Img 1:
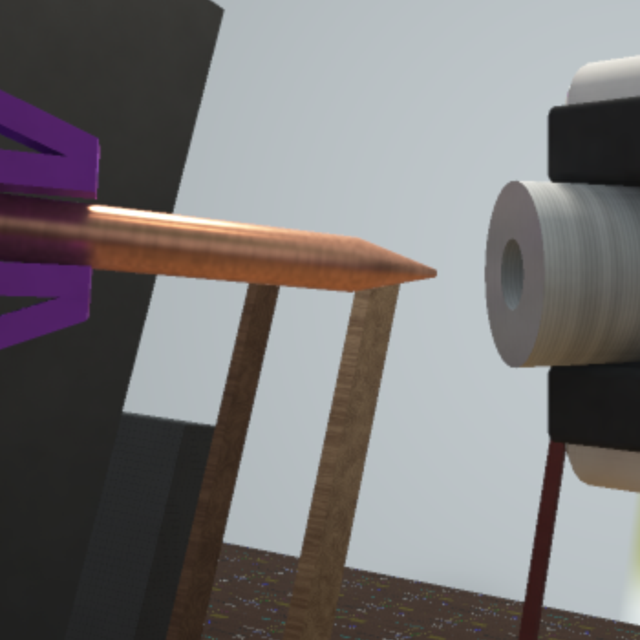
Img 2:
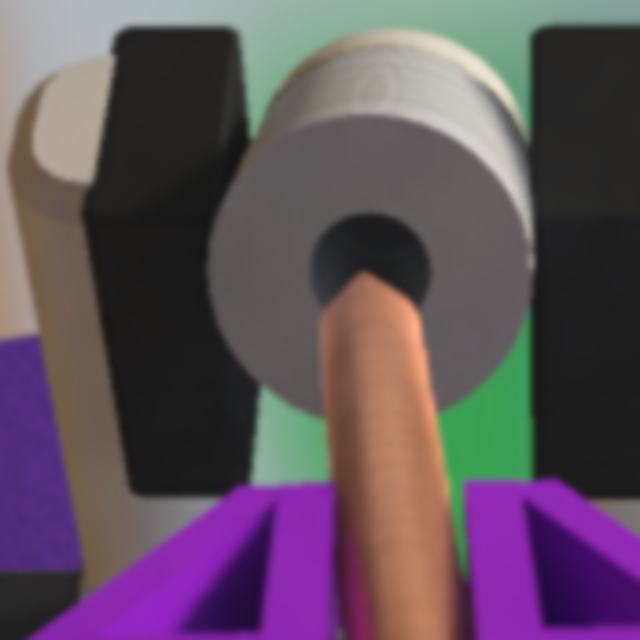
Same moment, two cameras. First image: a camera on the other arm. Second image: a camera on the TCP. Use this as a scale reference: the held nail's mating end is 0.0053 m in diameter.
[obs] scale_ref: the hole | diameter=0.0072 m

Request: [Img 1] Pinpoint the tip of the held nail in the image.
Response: (435, 273)
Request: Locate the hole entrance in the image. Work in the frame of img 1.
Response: (511, 274)
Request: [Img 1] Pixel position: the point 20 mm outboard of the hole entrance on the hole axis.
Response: (300, 274)
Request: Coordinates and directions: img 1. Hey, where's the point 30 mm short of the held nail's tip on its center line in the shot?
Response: (75, 234)
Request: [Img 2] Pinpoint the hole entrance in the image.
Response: (369, 272)
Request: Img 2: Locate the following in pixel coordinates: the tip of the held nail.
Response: (363, 278)
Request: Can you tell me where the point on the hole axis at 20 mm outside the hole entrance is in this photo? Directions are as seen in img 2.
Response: (346, 383)
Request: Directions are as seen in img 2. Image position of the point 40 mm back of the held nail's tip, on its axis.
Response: (406, 636)
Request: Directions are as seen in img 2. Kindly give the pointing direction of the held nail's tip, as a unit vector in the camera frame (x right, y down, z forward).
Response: [-0.06, -0.24, 0.97]
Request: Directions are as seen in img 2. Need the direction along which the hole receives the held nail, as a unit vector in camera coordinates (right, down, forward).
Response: [0.04, -0.17, 0.98]
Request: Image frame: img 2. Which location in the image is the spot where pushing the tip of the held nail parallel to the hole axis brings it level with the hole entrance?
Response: (370, 243)
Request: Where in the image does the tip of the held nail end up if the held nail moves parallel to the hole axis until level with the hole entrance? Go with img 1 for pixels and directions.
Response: (506, 273)
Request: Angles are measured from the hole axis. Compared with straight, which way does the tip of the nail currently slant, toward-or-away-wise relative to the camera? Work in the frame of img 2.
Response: Toward the camera
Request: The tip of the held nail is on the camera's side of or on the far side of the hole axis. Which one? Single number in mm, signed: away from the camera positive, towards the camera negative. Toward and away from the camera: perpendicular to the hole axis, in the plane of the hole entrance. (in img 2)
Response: -1.7
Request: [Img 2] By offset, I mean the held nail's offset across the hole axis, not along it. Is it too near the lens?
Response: Yes
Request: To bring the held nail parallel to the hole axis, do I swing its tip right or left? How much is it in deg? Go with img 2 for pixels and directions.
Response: right, 7°
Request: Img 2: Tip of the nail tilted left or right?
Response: Left
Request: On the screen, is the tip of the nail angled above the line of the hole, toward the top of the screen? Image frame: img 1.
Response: No
